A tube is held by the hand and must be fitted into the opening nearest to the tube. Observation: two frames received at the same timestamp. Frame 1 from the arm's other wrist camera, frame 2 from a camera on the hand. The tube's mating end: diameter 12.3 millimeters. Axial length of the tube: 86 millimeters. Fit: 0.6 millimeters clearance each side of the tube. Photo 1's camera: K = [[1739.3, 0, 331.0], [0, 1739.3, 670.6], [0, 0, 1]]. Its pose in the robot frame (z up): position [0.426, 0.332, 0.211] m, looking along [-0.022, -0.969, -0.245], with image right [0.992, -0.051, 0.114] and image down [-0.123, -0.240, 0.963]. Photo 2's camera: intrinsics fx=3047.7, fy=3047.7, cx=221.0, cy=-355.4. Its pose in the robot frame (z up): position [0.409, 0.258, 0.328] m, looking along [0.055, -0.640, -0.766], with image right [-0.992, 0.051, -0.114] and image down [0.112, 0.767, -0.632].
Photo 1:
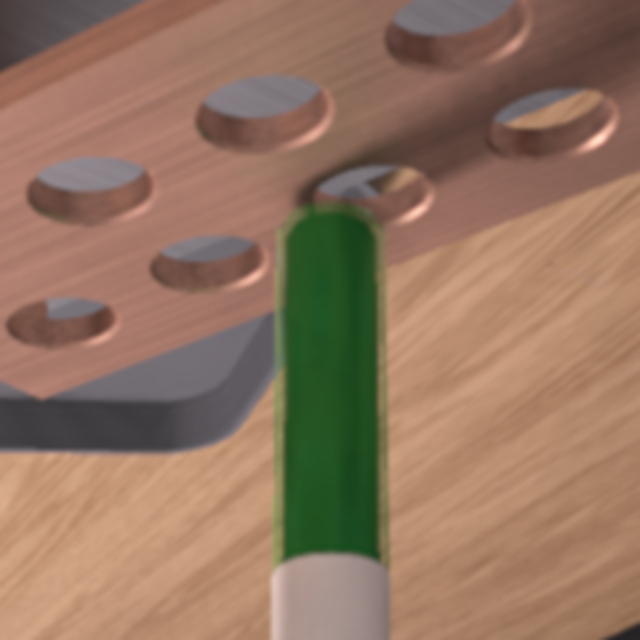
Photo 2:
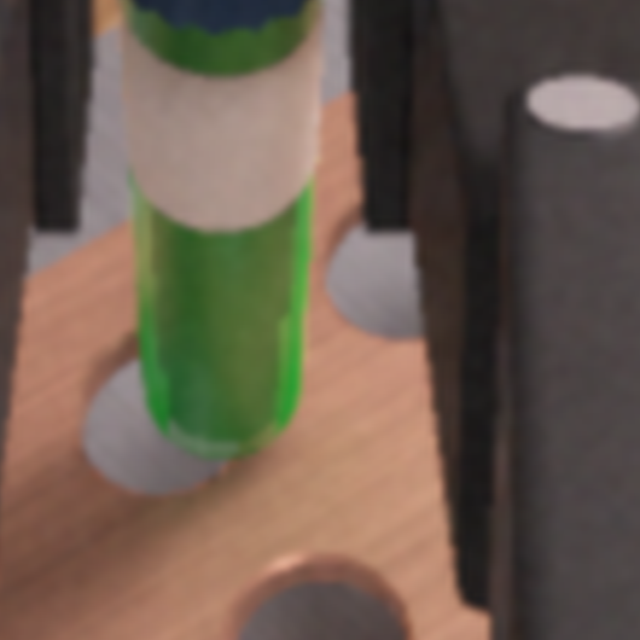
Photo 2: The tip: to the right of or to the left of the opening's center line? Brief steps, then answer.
Tip at (221, 385), opening at (162, 408)
Gap along the axis ≈ 3.1 mm
Pushed straight in, it lands at (226, 403)
Its miss has a component of 63.1 px right
Scale that way ≈ 13.04 px/mm
Offset = 63.1 / 13.04 = 4.8 mm
So: right

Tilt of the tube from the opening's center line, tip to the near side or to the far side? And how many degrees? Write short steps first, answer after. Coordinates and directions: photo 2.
Tip at (221, 385)
50 mm back along its center line: (221, 87)
If it were straight, that would be at (132, 34)
The difference has a component of 71.8 px to the near side
At about 13.49 px/mm, that's 71.8 / 13.49 = 5.3 mm
Its rear end leans asin(5.3 / 50) = 6° that way, so its tip points to the far side
So: far side, 6°

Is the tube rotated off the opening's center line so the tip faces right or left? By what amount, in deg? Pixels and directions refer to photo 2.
left, 5°
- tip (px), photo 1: (331, 229)
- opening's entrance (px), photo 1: (371, 200)
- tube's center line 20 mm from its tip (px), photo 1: (331, 387)
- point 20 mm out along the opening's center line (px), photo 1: (393, 361)
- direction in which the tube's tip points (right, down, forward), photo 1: [0.00, -0.95, 0.32]
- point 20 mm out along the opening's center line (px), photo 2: (126, 285)
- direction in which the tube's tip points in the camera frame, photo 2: [0.00, 0.57, 0.82]
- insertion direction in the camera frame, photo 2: [0.11, 0.63, 0.77]
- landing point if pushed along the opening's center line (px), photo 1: (328, 205)

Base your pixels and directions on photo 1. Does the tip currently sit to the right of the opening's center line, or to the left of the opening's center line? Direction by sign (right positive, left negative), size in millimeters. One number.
-5.0

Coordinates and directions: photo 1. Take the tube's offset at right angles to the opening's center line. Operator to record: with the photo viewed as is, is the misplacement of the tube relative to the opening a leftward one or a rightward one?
Leftward
